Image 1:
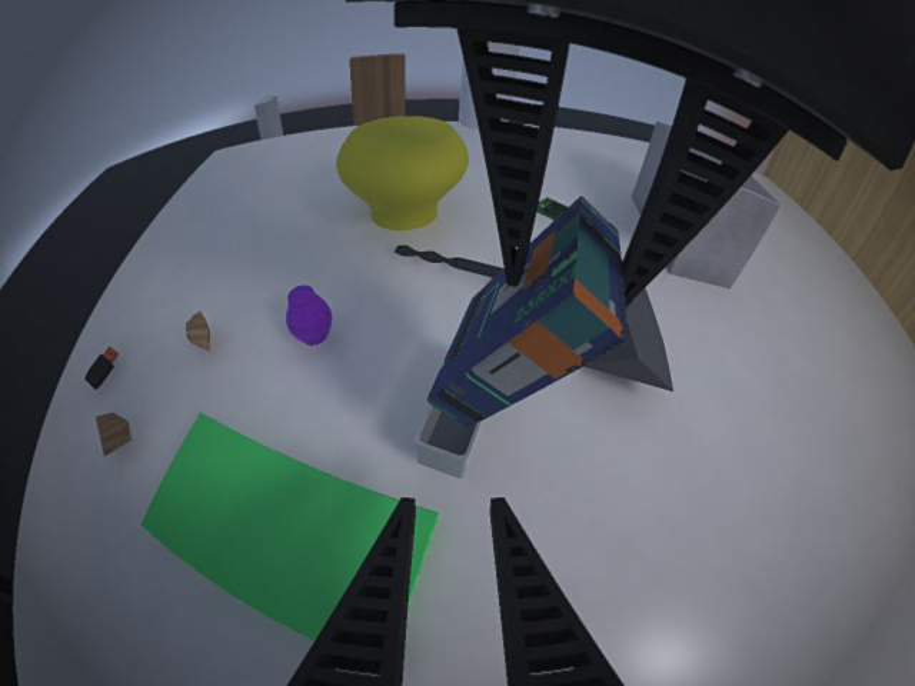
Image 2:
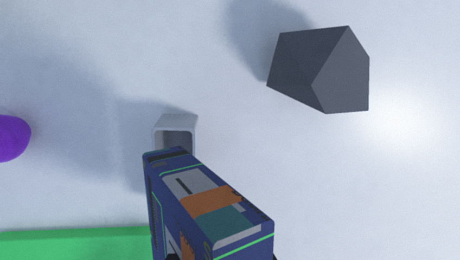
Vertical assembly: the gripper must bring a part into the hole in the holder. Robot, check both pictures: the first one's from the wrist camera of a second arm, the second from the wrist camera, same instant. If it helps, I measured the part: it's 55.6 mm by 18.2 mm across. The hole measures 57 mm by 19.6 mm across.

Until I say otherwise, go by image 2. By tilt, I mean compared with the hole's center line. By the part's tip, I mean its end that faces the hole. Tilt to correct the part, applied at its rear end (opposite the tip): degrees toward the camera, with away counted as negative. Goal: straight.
-13.6°
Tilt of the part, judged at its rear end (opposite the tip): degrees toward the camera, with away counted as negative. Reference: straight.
13.6°
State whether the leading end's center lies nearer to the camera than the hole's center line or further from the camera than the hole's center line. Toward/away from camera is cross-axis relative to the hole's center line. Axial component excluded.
nearer
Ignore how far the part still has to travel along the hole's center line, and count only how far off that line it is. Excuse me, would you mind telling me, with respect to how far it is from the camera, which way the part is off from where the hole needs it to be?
Too near the camera
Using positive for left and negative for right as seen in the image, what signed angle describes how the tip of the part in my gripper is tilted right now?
26.6°
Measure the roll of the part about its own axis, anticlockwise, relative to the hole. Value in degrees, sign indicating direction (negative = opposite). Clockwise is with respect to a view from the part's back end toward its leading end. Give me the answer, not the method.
1.4
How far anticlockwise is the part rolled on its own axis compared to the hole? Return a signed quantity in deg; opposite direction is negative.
1.4
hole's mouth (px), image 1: (464, 391)
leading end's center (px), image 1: (471, 355)
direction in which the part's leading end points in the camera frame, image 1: [-0.54, 0.45, 0.71]
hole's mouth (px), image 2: (174, 179)
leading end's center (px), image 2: (167, 205)
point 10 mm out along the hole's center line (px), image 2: (171, 189)
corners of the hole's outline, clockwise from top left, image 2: (153, 130), (192, 131), (193, 221), (159, 221)
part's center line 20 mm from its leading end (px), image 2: (183, 228)
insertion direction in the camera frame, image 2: [-0.03, -0.35, 0.94]
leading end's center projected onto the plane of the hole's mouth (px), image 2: (176, 177)
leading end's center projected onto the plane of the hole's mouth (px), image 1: (466, 389)
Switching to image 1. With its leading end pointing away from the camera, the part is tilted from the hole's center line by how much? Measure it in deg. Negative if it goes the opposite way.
2.4
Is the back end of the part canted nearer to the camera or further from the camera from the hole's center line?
nearer
